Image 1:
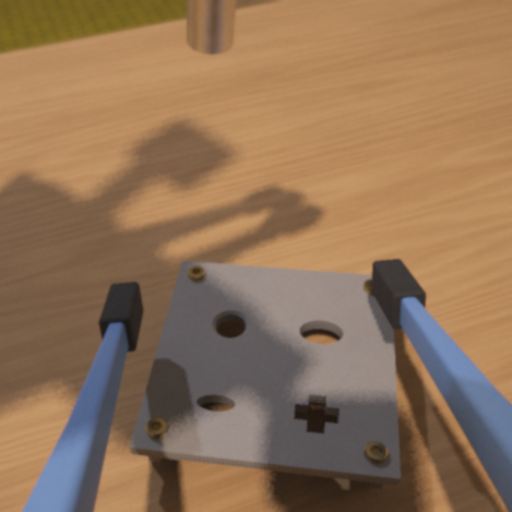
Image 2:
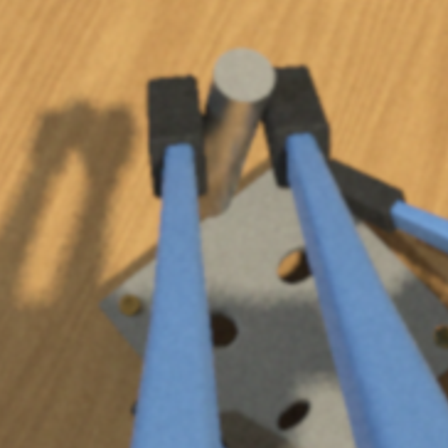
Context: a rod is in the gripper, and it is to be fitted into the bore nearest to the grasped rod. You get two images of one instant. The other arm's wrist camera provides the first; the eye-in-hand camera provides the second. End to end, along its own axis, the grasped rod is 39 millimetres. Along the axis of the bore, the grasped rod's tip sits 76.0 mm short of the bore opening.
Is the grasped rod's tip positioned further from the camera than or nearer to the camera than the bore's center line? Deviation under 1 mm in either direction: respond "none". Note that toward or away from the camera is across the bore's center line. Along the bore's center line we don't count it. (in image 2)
none

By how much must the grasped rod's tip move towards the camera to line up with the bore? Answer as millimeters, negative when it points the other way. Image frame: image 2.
-0.2

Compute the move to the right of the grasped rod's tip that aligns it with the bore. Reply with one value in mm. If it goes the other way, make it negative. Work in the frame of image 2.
1.5

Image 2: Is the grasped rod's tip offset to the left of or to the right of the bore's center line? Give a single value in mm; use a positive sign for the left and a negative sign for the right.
1.5

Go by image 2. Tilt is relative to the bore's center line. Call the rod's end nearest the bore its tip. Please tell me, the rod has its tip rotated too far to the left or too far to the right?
Too far to the left.

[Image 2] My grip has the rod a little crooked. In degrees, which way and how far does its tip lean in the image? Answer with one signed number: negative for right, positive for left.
8°
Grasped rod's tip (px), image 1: (210, 41)
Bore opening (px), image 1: (230, 324)
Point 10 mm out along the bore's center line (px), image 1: (229, 299)
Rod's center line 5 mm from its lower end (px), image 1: (211, 12)
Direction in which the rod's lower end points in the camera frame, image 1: [-0.06, 0.56, 0.83]
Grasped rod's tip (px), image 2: (207, 195)
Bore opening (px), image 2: (220, 329)
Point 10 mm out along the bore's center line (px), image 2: (219, 315)
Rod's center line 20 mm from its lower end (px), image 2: (224, 139)
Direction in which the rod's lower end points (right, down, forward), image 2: [-0.10, 0.44, 0.89]
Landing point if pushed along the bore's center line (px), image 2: (213, 329)
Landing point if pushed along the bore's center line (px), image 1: (226, 321)

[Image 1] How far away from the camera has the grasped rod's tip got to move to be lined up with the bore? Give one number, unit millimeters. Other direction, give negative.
-1.0

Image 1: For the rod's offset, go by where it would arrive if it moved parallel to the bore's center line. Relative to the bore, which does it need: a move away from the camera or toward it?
toward
